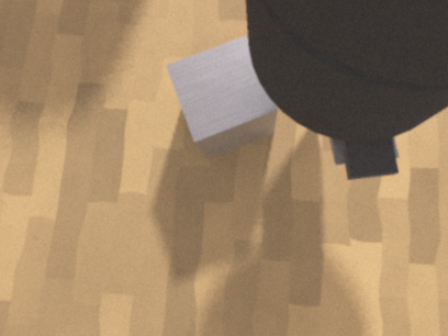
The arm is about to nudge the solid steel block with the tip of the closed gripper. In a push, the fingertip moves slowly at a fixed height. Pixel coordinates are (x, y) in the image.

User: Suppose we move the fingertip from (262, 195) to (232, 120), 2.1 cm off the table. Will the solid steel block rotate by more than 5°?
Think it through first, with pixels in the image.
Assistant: In the image, it goes mostly up.
The center of mass is at (225, 102).
The push's line passes through the center of mass.
Pushing up, through the center of mass, slides it with almost no turn.
Answer: No.
